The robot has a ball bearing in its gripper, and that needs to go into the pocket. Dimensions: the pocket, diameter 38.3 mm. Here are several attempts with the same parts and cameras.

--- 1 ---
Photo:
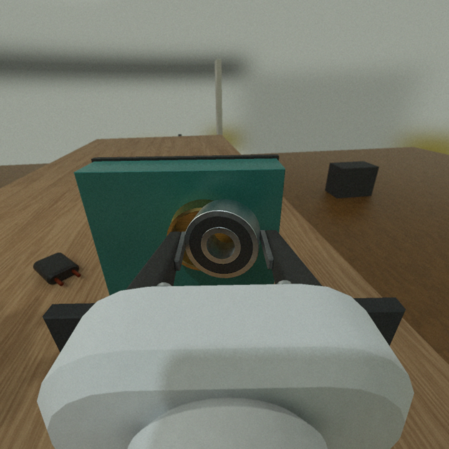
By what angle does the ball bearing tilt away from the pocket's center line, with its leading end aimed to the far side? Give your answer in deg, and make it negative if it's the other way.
+4
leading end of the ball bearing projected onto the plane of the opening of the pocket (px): [226, 228]

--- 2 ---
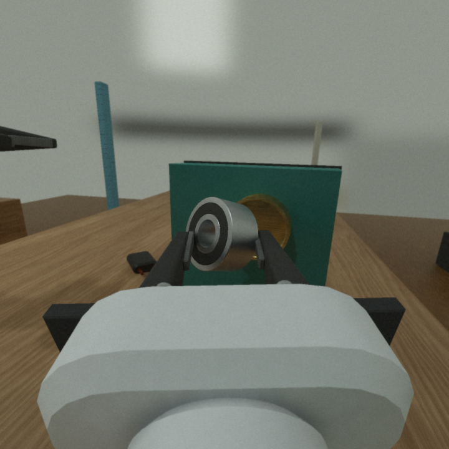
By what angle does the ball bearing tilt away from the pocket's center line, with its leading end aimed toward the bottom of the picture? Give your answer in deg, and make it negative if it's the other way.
+18
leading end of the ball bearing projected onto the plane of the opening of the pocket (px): [245, 223]

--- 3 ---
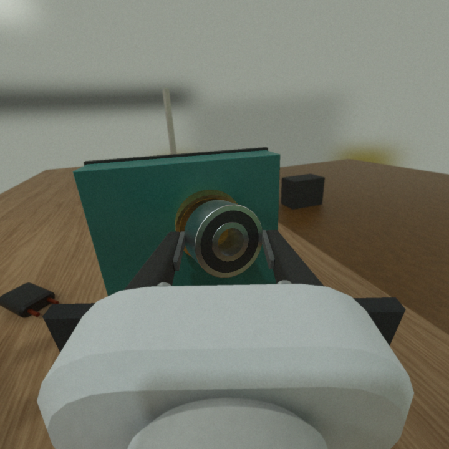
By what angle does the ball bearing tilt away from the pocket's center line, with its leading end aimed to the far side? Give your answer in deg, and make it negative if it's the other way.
+3
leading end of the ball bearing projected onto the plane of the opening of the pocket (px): [213, 226]

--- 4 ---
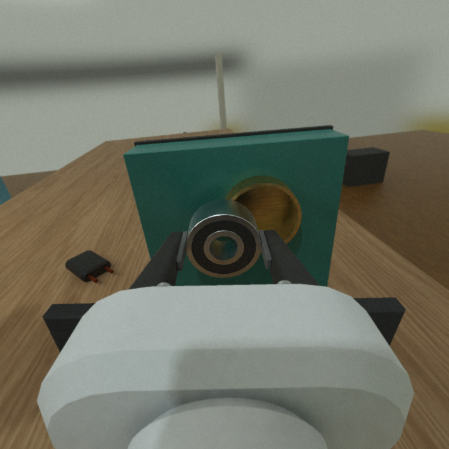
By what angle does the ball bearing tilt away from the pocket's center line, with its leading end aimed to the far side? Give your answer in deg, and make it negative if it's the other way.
-1
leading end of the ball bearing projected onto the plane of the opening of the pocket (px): [222, 230]

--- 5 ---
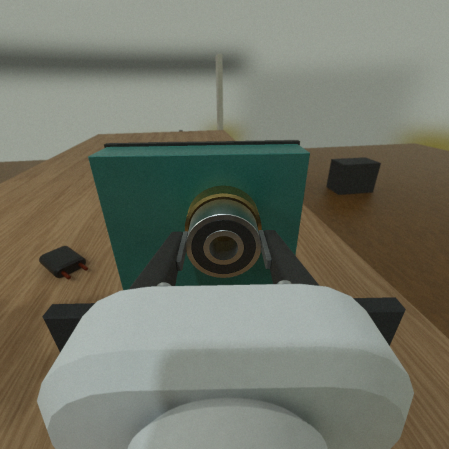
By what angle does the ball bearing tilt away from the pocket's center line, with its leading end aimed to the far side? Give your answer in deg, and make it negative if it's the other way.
0
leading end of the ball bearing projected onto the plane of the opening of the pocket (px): [223, 229]

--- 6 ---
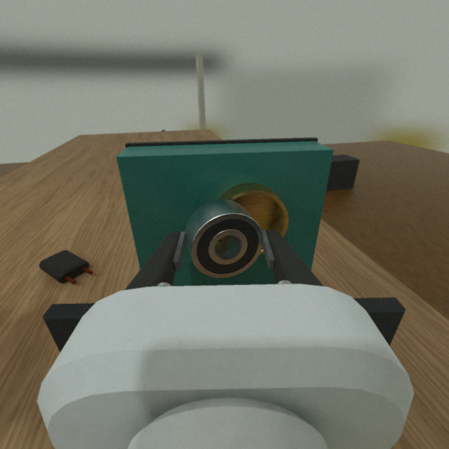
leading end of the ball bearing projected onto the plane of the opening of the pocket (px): [218, 227]

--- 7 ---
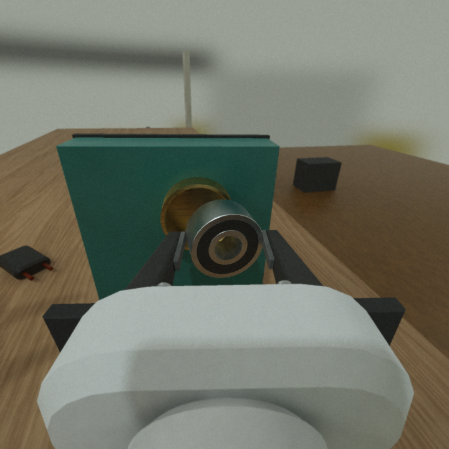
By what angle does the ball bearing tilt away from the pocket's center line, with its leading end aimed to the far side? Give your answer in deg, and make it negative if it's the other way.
-1
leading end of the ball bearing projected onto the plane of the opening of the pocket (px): [217, 223]

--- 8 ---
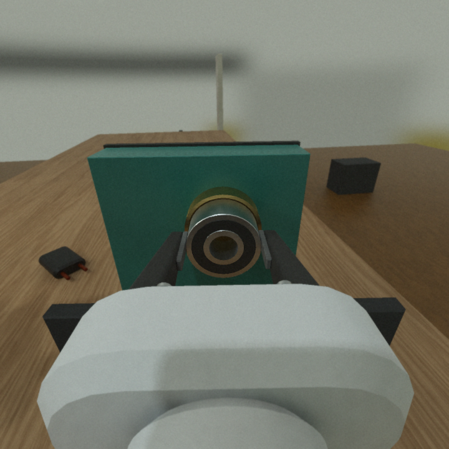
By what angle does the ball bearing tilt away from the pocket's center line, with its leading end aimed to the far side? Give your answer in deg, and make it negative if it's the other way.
0
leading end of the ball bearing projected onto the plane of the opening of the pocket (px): [223, 230]
